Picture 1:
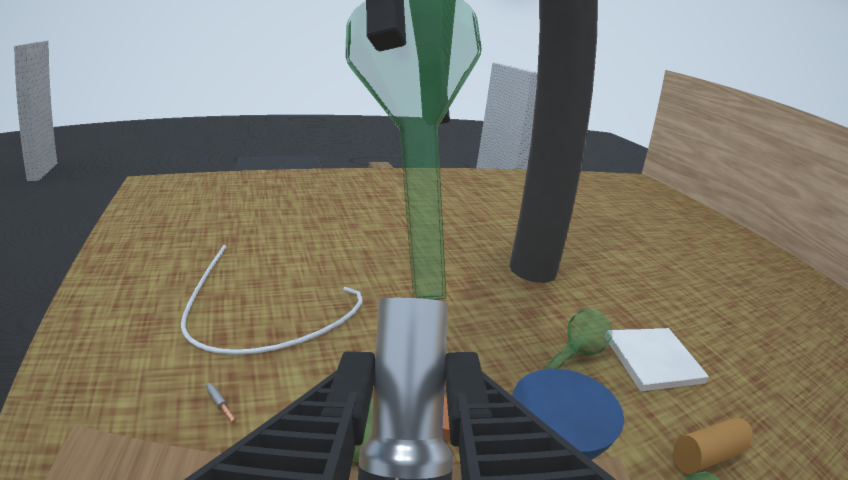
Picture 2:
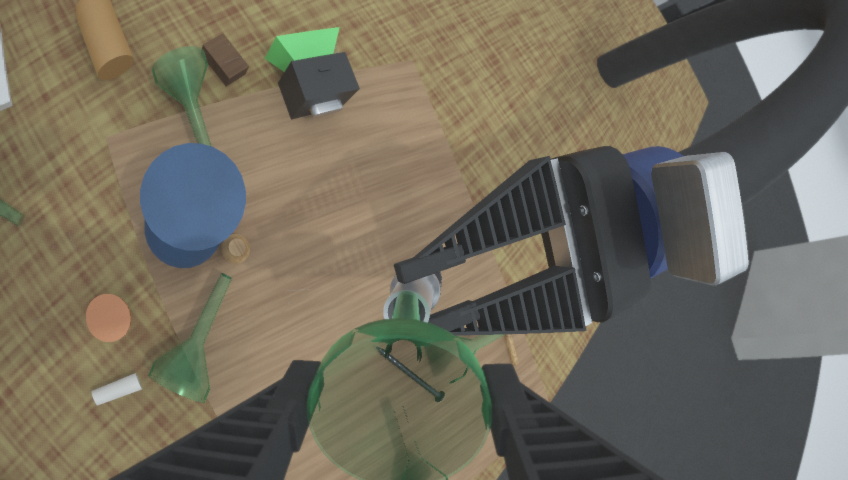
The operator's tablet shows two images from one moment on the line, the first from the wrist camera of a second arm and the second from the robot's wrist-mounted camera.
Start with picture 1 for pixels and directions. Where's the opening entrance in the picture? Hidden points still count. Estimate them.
(413, 301)
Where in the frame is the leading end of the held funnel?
(429, 299)
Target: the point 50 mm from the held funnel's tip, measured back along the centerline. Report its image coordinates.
(418, 126)
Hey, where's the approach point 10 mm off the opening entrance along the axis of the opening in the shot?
(415, 265)
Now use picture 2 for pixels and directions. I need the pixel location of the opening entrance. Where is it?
(406, 312)
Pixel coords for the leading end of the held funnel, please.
(407, 301)
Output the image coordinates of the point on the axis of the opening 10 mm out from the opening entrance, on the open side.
(403, 319)
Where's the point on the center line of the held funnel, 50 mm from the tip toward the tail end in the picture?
(403, 355)
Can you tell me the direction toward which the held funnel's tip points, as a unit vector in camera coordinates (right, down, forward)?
[-0.01, -0.19, 0.98]
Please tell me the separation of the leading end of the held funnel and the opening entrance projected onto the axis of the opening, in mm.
1 mm
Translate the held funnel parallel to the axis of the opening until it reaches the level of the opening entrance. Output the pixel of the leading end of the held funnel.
(407, 301)
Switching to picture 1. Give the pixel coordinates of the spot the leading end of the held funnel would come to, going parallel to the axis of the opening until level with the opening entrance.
(429, 302)
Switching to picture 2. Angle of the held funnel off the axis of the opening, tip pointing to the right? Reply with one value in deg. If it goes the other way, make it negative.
-4
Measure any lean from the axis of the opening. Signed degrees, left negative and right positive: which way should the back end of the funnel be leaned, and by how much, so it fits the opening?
-4°
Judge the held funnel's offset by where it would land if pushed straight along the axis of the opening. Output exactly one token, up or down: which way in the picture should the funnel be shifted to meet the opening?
down
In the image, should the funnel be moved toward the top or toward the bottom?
Bottom
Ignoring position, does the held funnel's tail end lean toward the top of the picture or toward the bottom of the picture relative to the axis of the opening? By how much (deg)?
Down, 5°
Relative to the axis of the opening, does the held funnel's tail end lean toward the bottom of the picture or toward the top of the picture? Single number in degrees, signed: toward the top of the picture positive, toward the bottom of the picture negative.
-5
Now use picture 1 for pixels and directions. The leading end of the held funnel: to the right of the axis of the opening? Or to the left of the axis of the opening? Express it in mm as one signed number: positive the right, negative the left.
4
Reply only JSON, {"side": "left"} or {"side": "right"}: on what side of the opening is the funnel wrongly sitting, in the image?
{"side": "right"}
